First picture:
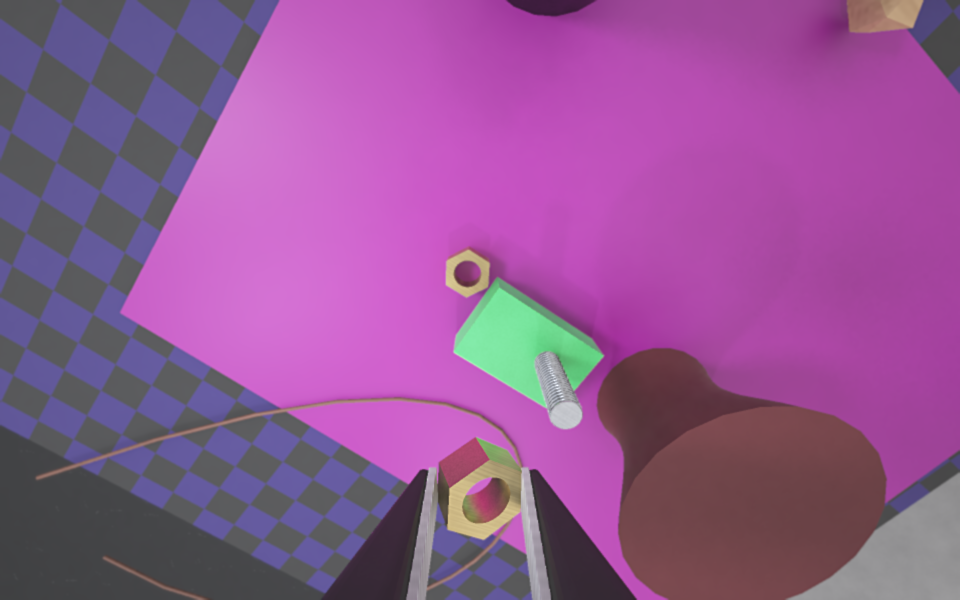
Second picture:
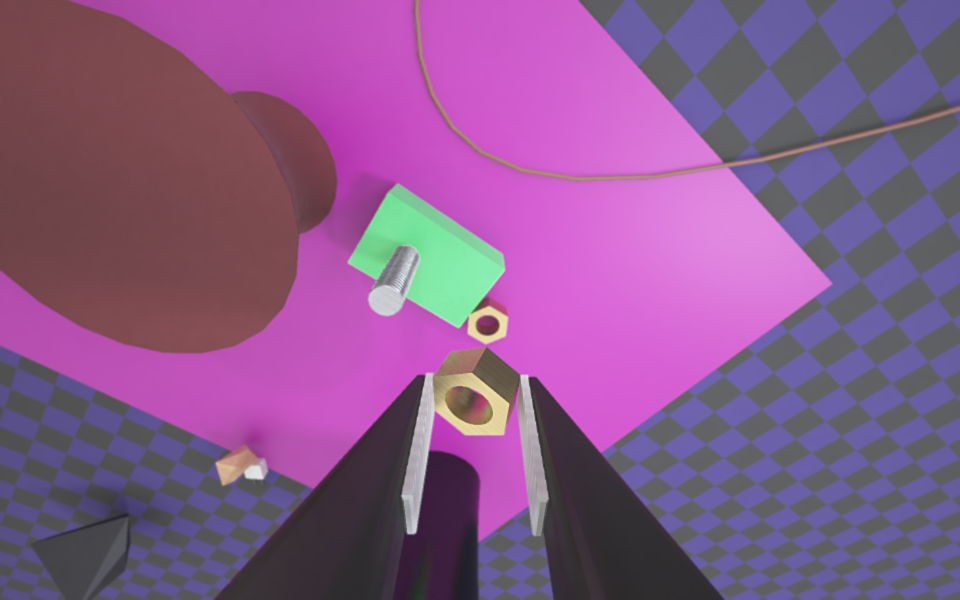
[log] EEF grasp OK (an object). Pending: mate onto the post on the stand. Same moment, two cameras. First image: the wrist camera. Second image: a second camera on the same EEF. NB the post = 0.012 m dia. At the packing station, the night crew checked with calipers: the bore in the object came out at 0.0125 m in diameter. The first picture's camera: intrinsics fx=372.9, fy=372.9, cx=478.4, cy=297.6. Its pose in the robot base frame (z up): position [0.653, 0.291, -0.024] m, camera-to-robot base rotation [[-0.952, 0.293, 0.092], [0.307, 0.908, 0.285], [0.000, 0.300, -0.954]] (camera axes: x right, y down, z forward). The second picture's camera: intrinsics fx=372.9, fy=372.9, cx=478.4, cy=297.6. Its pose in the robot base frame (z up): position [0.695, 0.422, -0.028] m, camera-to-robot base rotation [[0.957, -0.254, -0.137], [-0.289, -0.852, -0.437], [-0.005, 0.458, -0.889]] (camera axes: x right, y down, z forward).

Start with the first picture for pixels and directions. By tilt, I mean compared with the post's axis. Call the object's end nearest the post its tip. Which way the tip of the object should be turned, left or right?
It should be turned to the right.
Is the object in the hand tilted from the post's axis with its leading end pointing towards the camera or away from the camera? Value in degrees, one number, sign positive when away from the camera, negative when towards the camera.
1
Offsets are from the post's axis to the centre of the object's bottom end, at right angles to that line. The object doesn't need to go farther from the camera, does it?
Yes, it does.
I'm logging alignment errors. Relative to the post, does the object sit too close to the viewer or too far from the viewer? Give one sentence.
It sits too close to the viewer.
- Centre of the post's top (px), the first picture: [566, 415]
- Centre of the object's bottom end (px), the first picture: [472, 473]
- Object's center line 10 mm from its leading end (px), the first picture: [486, 500]
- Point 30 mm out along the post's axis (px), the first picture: [590, 480]
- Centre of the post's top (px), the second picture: [385, 301]
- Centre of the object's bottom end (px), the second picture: [483, 378]
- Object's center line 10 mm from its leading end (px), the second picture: [468, 405]
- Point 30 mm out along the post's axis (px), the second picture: [358, 354]
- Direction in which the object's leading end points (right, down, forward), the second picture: [0.36, -0.49, 0.80]
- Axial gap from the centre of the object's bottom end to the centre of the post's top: 32.6 mm
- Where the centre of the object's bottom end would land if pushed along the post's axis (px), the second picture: [482, 315]
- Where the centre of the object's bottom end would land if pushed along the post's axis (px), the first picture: [474, 403]
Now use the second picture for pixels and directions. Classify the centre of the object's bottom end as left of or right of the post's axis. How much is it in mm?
Right, 33.0 mm
